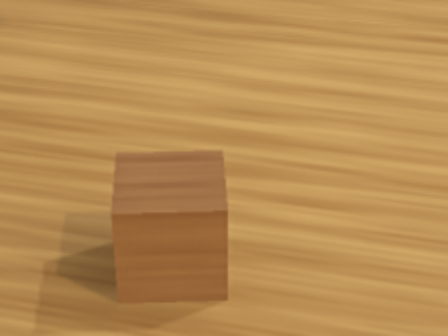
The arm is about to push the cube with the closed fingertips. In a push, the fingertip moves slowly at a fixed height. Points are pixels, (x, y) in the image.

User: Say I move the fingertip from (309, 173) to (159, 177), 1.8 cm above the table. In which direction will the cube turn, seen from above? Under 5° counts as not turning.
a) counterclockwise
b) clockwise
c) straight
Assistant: a
